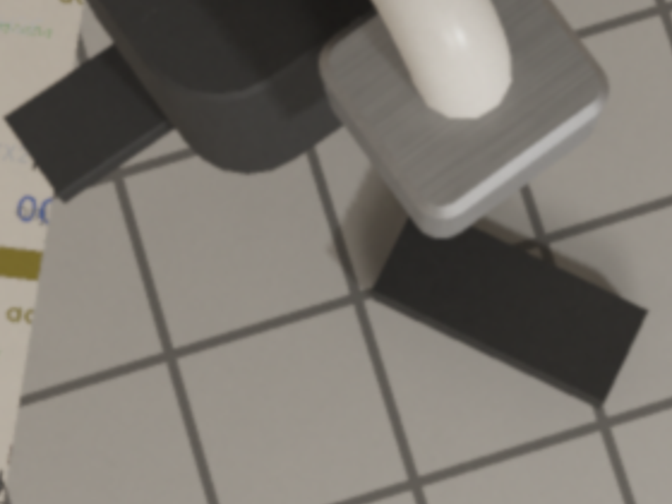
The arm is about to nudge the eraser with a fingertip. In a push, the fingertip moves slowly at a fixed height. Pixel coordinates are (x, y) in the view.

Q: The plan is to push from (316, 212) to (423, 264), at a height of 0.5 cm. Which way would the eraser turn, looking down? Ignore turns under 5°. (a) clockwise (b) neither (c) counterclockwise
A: b
